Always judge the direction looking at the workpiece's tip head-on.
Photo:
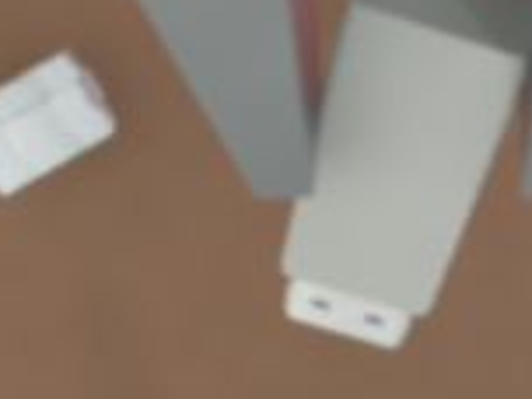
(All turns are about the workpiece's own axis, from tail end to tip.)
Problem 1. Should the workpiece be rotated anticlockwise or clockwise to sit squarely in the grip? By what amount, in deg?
Clockwise, 11 degrees
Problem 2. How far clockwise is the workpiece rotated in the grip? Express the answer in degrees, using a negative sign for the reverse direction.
-11
